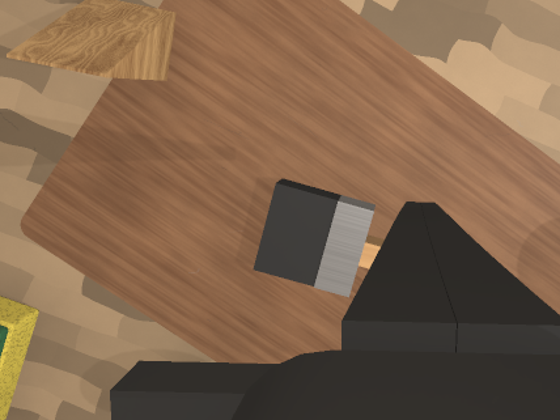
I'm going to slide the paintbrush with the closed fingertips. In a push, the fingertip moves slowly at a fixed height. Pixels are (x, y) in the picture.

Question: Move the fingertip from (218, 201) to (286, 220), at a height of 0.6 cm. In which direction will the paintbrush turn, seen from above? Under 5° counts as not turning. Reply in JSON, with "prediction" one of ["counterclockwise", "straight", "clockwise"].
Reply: {"prediction": "straight"}
